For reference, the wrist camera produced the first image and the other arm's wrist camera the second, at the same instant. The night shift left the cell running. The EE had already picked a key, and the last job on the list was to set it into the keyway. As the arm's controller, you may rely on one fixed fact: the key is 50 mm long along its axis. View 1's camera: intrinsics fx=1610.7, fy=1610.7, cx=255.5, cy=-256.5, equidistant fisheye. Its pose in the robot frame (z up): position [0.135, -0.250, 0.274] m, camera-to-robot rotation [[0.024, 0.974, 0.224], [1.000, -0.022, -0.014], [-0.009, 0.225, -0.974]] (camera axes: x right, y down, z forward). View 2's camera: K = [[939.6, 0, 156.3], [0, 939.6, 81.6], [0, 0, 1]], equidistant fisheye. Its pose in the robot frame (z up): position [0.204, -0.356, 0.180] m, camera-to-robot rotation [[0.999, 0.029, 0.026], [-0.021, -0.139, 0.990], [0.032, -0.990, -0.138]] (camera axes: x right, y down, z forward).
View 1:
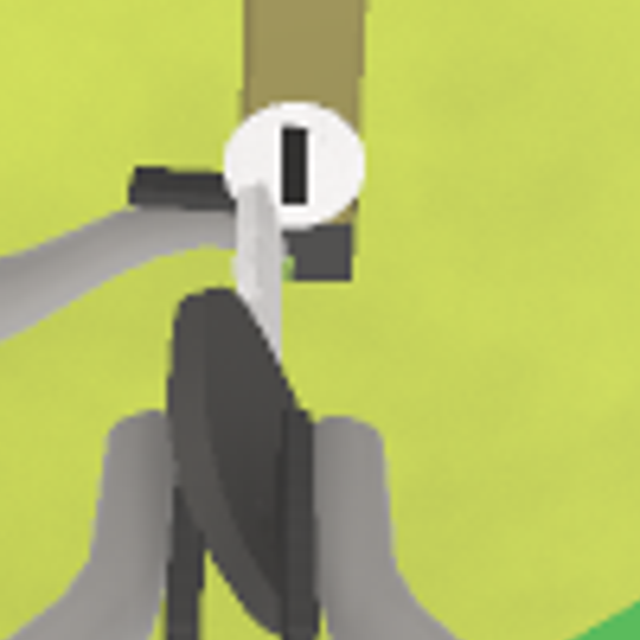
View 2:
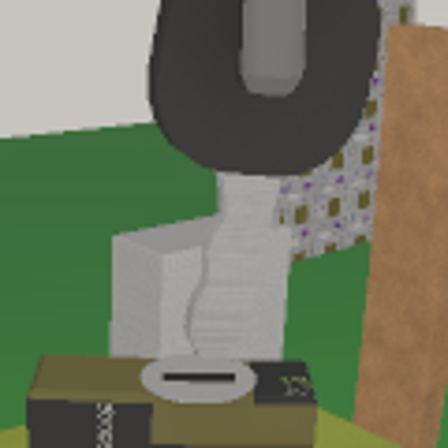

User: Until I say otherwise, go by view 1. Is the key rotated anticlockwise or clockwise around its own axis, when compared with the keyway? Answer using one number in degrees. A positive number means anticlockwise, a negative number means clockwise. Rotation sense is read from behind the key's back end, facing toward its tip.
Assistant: 23
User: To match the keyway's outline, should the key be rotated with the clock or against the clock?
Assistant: with
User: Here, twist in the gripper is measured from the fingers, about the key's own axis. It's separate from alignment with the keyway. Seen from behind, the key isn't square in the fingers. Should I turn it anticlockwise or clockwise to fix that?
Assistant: clockwise
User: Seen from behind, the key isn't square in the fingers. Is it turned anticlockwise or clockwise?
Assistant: anticlockwise
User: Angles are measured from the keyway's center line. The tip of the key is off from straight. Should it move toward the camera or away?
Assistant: away
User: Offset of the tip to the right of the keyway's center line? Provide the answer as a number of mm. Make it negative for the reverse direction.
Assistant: -4
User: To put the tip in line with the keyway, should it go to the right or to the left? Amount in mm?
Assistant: 4 mm right
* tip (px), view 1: (259, 193)
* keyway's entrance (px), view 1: (294, 166)
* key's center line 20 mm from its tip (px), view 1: (255, 327)
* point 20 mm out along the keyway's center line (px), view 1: (297, 264)
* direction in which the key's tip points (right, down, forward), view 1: [0.02, -0.37, 0.93]
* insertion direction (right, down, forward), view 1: [0.01, -0.21, 0.98]
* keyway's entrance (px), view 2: (198, 377)
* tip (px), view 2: (206, 353)
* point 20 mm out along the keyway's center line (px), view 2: (203, 225)
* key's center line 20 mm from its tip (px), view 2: (240, 196)
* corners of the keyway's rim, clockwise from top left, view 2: (162, 372), (234, 373), (235, 382), (161, 381)
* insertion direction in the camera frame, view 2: [-0.02, 0.99, 0.14]
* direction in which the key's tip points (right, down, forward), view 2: [-0.18, 0.97, 0.15]
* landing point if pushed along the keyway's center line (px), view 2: (204, 390)
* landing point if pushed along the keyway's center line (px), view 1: (259, 171)
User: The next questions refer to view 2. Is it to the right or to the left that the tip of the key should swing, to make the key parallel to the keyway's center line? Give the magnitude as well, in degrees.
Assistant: 9 degrees right
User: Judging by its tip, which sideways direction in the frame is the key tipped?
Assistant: Left
